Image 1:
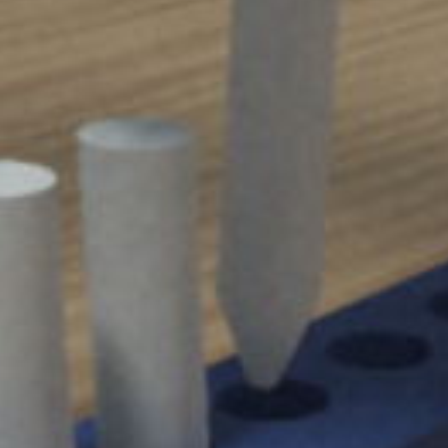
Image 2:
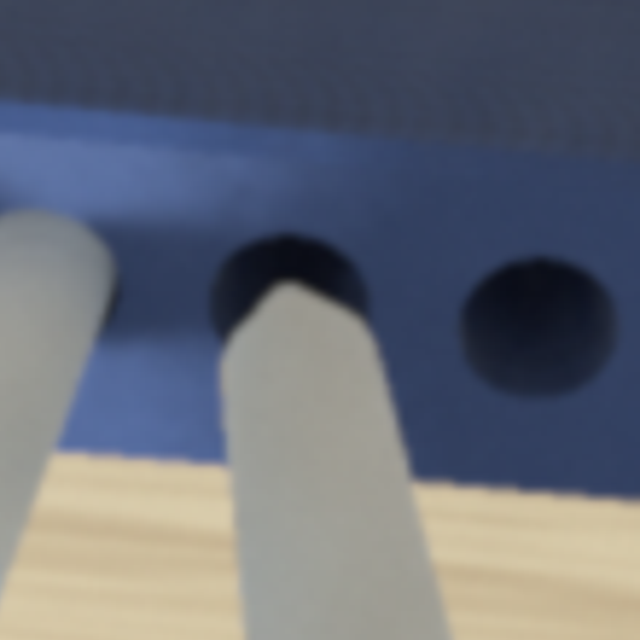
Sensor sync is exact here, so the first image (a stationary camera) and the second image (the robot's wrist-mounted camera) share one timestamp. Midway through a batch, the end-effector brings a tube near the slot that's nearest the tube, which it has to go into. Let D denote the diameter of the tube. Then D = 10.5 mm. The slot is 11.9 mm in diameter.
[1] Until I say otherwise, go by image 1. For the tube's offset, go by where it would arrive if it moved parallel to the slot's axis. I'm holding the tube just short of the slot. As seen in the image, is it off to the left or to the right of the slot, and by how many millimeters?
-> To the left, 1.0 mm
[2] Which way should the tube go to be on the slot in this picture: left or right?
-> right
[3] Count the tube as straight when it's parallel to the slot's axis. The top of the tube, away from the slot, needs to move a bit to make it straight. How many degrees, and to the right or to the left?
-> 5° to the left
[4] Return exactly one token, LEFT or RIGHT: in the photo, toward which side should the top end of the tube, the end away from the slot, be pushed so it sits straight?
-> LEFT
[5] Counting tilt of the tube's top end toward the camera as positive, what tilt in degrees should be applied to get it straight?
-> 7°
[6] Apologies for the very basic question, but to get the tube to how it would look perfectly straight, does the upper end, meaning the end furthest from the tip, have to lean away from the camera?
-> No
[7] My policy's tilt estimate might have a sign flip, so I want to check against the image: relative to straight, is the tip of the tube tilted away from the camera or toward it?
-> The tip is tilted toward the camera.
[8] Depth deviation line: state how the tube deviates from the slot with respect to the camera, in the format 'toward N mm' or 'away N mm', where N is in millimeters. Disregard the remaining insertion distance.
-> away 0.7 mm
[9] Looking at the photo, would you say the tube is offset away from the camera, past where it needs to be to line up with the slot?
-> Yes
